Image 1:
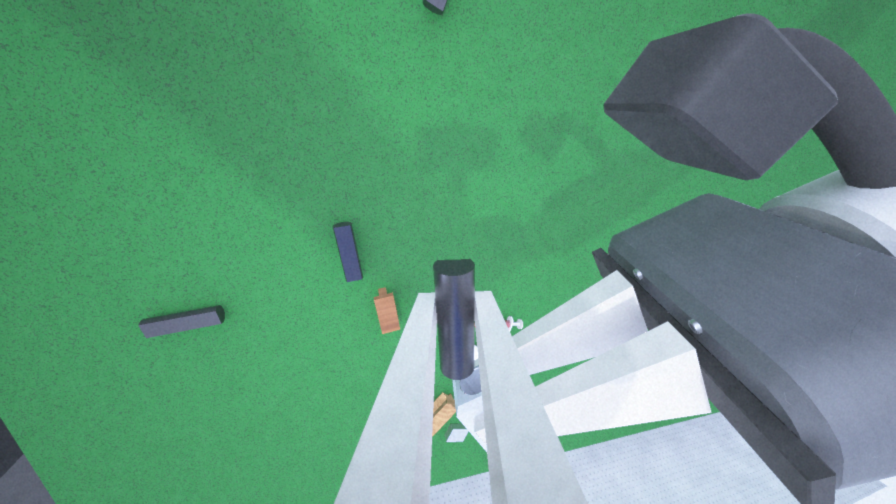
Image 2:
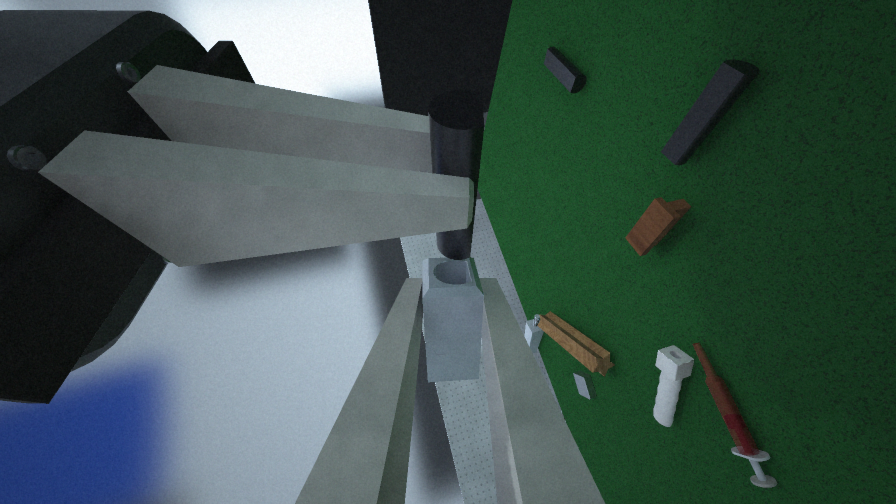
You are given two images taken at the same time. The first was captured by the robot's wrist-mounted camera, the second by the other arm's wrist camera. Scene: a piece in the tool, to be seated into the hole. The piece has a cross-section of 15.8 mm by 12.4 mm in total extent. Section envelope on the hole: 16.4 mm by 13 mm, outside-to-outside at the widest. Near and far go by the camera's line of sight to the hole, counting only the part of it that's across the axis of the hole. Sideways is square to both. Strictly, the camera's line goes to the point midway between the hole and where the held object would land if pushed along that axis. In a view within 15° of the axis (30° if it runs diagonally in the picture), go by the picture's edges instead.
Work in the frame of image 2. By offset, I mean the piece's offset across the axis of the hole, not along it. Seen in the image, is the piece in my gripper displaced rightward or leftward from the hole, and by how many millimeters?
Rightward, 1 mm
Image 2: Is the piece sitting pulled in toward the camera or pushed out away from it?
Pushed out away from the camera, 4 mm.
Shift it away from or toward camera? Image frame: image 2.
Toward
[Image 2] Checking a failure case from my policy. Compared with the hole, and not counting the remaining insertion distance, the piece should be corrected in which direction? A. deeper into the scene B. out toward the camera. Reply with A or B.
B
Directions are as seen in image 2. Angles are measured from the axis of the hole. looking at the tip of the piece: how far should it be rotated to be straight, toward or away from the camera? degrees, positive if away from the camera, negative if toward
-27°
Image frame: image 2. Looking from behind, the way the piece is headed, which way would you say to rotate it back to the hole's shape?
Counterclockwise.
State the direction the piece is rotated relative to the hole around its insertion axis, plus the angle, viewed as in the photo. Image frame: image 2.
clockwise, 5°
